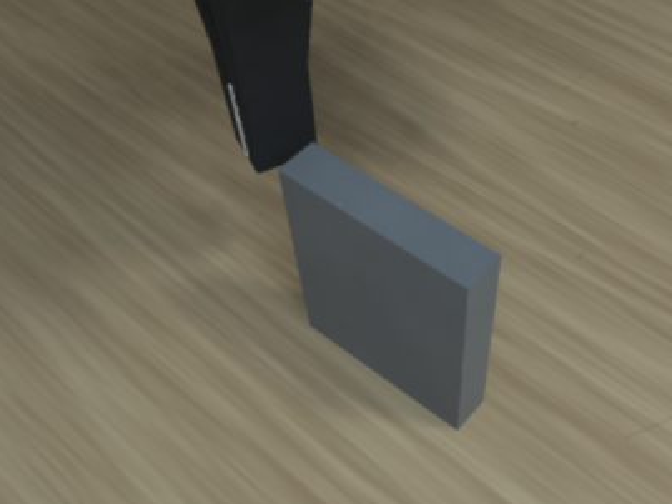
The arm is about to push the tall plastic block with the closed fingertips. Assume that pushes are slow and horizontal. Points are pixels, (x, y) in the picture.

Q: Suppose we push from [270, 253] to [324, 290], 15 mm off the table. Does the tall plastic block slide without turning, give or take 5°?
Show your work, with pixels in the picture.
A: In the picture, it goes mostly right.
The center of mass is at [390, 296]. Projected to the push's height, it's at [392, 334].
The push's line passes through the center of mass.
Pushing right, through the center of mass, slides it with almost no turn.
Answer: Yes
